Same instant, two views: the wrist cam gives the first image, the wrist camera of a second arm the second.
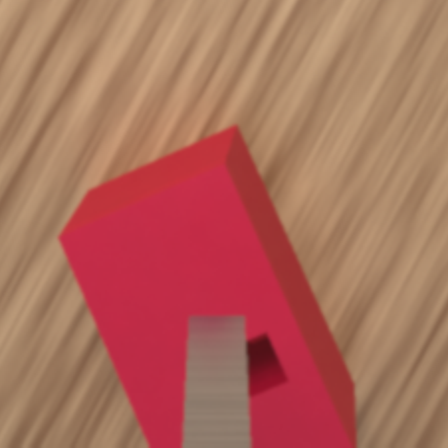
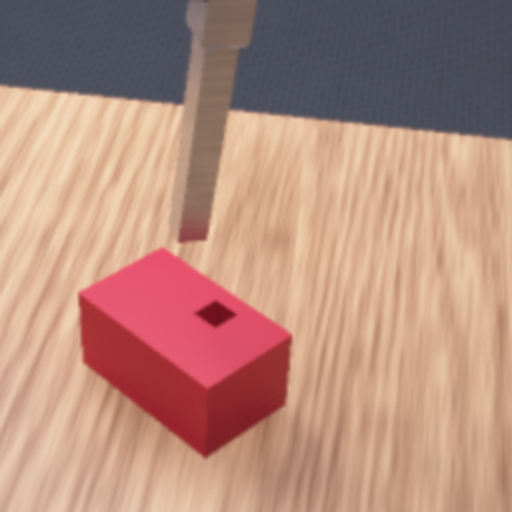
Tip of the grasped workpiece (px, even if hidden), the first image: (216, 341)
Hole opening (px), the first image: (254, 366)
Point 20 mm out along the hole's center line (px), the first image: (245, 424)
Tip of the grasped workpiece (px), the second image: (187, 233)
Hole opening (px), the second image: (215, 313)
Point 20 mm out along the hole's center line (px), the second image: (217, 257)
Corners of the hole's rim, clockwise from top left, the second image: (193, 313), (216, 299), (238, 314), (215, 328)
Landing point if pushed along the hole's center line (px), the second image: (186, 290)
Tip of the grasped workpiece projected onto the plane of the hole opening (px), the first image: (227, 292)
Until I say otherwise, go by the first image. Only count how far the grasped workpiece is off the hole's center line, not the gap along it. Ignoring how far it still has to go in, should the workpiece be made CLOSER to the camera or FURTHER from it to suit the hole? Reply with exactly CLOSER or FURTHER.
FURTHER
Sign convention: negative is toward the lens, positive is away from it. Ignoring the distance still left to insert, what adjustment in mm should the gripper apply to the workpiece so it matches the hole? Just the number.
11.3
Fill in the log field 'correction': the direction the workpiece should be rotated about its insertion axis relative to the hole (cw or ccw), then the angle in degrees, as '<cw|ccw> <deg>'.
ccw 25
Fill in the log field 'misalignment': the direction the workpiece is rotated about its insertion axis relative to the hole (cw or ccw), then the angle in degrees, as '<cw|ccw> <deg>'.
cw 25
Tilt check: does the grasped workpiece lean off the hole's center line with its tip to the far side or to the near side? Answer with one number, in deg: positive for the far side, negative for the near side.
-2
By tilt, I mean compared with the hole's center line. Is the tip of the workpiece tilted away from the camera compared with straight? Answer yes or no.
no
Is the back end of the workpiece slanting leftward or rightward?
It slants rightward.
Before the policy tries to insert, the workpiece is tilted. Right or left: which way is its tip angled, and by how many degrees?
Left, 6 degrees
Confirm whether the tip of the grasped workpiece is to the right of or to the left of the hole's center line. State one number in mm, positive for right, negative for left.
-6.7
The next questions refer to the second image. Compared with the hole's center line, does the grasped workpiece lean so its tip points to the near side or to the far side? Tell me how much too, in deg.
1 degree to the far side
